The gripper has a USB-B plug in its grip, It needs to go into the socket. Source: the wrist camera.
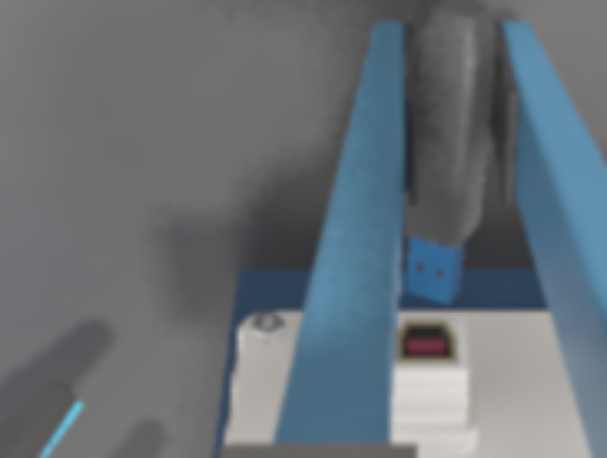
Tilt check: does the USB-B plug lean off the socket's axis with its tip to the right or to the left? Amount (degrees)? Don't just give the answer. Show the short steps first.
Tip at (435, 288)
50 mm back along its center line: (460, 16)
If it were straight, that would be at (442, 40)
The difference has a component of 18.3 px to the right
At about 6.55 px/mm, that's 18.3 / 6.55 = 2.8 mm
Its tail end leans asin(2.8 / 50) = 3° that way, so its tip points to the left
Final answer: left, 3°

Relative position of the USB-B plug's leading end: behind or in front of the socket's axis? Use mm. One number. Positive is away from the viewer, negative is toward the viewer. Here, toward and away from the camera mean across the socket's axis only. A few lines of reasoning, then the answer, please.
Tip at (435, 288), socket at (426, 341)
Gap along the axis ≈ 7.4 mm
Pushed straight in, it lands at (434, 320)
Its miss has a component of 21.8 px away from the viewer
Scale that way ≈ 4.15 px/mm
Offset = 21.8 / 4.15 = 5.3 mm
Final answer: +5.3

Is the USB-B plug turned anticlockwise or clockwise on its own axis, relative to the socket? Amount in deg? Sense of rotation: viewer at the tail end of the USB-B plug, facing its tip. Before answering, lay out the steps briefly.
Across its tip, its midline runs from (414, 282) to (456, 295)
Matched to the socket, that would run from (412, 287) to (458, 289)
So it's rolled about 26° clockwise
Final answer: clockwise, 26°

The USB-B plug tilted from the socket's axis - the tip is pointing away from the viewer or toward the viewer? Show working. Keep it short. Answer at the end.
Tip at (435, 288)
50 mm back along its center line: (460, 16)
If it were straight, that would be at (442, 40)
The difference has a component of 28.7 px away from the viewer
At about 3.35 px/mm, that's 28.7 / 3.35 = 8.6 mm
Its tail end leans asin(8.6 / 50) = 10° that way, so its tip points toward the viewer
Final answer: toward

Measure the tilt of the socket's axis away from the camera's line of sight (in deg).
45°

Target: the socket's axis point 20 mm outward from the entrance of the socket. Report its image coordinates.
(428, 253)

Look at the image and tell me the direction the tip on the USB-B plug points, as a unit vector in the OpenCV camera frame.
[-0.05, 0.92, 0.39]
